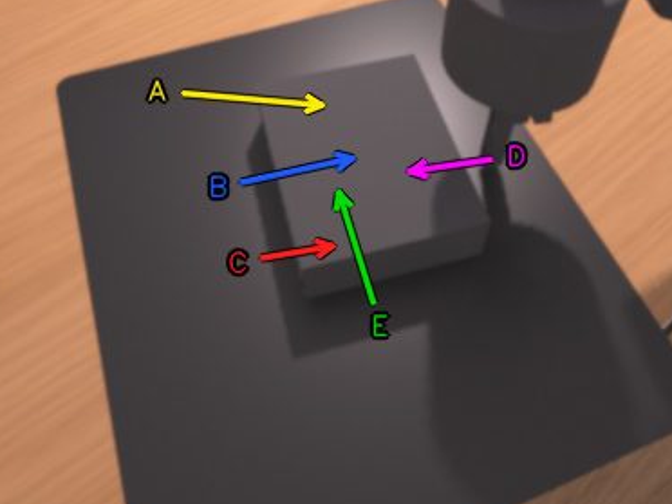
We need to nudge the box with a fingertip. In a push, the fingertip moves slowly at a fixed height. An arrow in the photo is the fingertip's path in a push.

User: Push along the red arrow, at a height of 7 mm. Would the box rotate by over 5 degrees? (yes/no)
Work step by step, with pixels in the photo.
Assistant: The push goes from (262, 257) to (332, 246).
In the photo, it goes mostly right.
The center of mass is at (364, 166). Projected to the push's height, it's at (364, 176).
The push's line passes below the center of mass.
Pushing right, below the center of mass, turns it counterclockwise.
Answer: yes
